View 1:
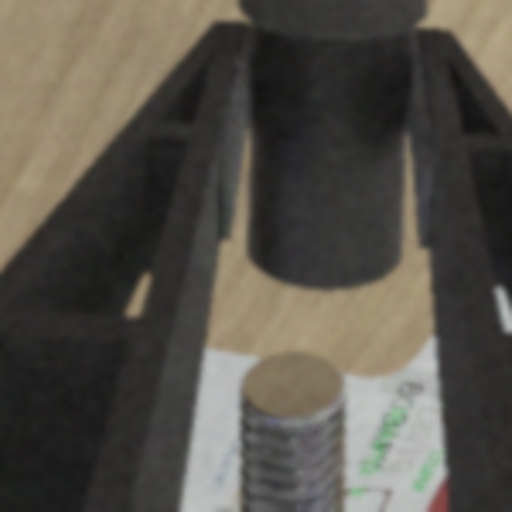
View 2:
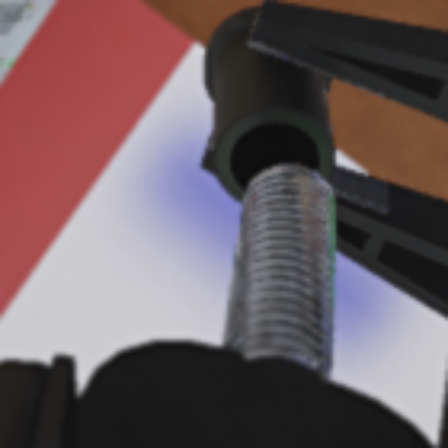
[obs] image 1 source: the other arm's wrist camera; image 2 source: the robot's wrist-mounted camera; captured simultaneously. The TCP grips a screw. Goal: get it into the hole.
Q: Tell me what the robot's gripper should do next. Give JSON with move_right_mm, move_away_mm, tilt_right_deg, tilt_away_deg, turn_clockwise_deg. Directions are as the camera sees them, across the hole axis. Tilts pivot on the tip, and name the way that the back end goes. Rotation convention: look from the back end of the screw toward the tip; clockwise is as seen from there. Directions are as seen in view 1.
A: {"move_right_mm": 2.4, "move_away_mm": 0.2, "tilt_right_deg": -1, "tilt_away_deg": -5, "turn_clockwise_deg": 0}
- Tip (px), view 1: (293, 383)
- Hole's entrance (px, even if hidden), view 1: (324, 253)
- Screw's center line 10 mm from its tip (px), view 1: (292, 485)
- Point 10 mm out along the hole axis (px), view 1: (320, 362)
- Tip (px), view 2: (289, 202)
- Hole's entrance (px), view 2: (274, 161)
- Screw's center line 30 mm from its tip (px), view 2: (273, 394)
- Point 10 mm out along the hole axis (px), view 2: (278, 209)
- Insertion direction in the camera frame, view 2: [0.00, -0.47, 0.88]
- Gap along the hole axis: 12 mm
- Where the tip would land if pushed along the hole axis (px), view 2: (284, 145)
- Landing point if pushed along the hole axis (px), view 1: (297, 254)
